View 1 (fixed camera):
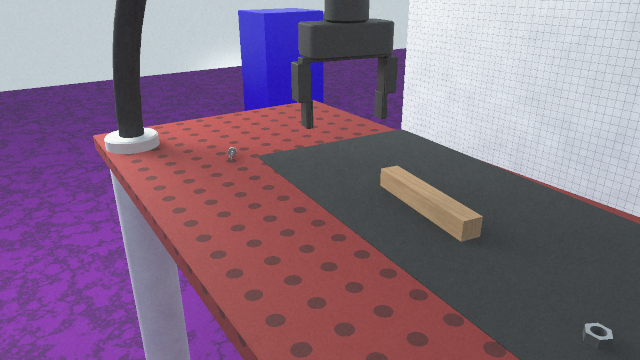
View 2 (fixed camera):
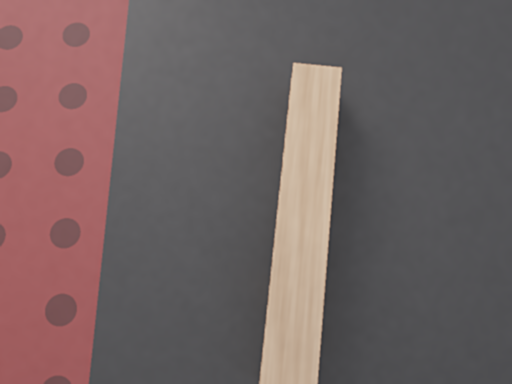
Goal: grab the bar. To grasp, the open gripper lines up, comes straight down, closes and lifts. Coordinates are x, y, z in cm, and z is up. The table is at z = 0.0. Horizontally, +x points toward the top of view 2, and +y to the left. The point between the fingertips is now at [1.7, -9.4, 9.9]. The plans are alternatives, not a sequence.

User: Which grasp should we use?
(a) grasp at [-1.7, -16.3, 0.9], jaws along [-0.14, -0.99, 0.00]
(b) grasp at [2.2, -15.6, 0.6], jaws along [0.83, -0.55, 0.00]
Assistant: (a)

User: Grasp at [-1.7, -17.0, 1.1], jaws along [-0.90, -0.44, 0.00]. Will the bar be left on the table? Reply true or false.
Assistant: true

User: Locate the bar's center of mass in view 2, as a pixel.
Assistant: [301, 219]

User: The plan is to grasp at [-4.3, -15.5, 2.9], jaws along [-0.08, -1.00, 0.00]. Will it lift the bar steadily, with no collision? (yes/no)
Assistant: no

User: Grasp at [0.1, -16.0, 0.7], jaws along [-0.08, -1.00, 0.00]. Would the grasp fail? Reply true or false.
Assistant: false

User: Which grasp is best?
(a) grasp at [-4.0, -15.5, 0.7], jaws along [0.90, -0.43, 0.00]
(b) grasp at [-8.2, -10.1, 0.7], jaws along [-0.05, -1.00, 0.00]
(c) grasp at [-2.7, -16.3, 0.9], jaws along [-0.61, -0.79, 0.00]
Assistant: (c)

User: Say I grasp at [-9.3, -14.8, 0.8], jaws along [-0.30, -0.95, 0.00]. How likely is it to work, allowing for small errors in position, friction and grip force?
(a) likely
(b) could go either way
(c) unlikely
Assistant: a
